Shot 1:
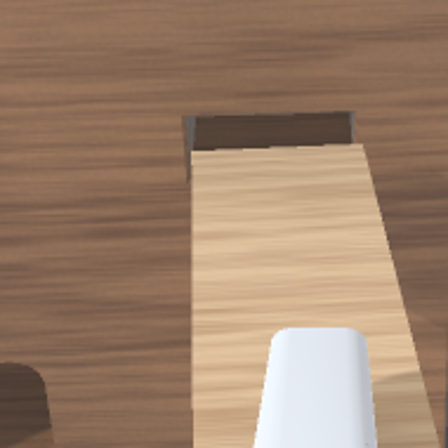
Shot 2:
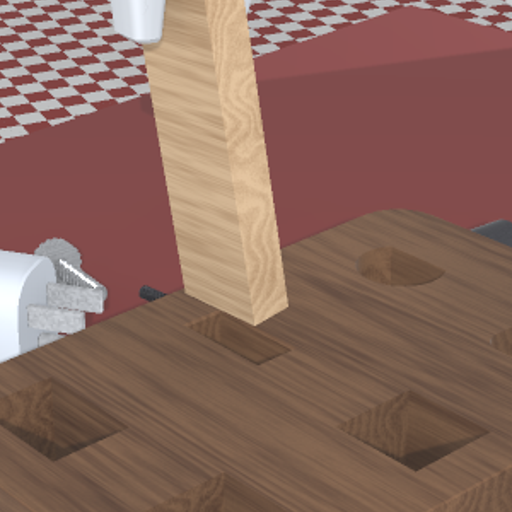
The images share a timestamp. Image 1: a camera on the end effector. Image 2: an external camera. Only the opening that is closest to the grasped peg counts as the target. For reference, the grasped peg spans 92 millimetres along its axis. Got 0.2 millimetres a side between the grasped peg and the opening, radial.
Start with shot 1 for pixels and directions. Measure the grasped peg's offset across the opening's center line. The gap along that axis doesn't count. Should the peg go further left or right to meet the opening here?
left
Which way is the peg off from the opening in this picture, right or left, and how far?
Right, 0.9 mm
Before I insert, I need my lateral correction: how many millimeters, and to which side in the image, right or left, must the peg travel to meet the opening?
0.9 mm, left
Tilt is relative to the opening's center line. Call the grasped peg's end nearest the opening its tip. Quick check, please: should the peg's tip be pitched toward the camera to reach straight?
Yes
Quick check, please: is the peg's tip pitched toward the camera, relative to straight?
No
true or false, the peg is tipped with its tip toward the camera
false
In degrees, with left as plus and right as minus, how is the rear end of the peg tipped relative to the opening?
-3°
